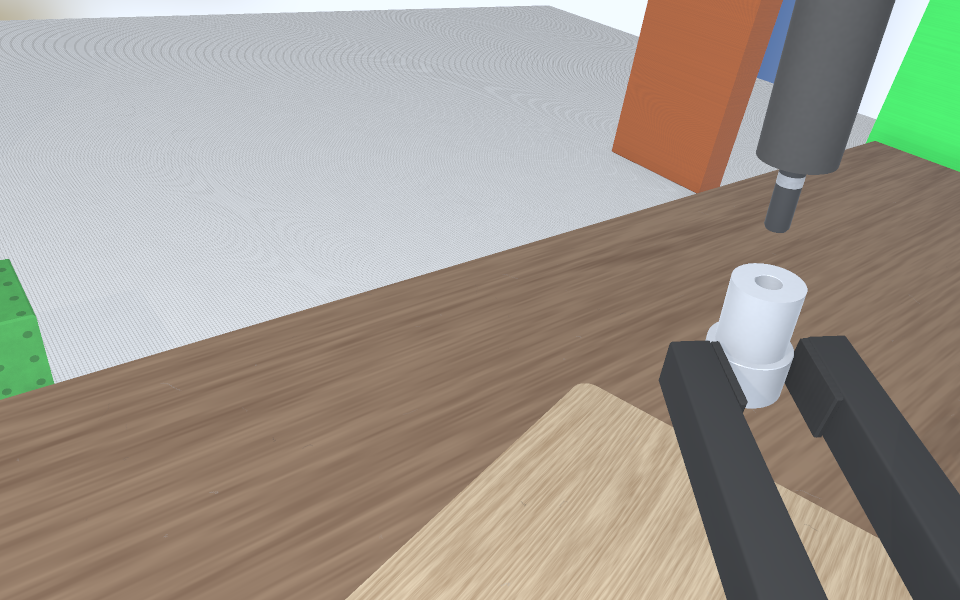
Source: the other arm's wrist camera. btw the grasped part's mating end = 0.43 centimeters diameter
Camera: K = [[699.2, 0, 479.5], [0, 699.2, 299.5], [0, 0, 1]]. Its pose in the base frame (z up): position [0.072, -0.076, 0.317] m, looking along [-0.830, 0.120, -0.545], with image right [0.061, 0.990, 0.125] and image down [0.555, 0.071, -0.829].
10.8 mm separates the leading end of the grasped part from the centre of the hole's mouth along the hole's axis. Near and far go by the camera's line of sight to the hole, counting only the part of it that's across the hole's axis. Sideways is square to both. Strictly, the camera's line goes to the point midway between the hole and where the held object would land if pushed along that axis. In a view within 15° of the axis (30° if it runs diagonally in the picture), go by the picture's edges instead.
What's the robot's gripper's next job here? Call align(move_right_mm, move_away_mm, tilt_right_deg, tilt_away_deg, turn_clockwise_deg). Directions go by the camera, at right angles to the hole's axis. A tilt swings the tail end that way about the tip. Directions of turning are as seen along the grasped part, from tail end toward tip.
align(1.5, -0.3, 0, 0, 0)

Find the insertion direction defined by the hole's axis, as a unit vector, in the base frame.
[-0.02, 0.10, -0.99]

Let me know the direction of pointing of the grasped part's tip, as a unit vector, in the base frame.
[-0.02, 0.10, -0.99]

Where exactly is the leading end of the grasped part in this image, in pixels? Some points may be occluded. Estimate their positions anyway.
[776, 228]

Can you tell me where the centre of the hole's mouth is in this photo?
[768, 282]

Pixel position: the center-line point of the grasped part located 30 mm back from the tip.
[828, 53]

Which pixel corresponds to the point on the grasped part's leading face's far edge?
[777, 223]

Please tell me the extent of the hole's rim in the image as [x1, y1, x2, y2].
[755, 275, 782, 289]

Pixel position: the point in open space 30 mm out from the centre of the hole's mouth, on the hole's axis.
[817, 124]

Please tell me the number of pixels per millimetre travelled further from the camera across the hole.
2.7

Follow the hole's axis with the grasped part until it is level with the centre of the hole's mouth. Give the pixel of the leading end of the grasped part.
[760, 279]
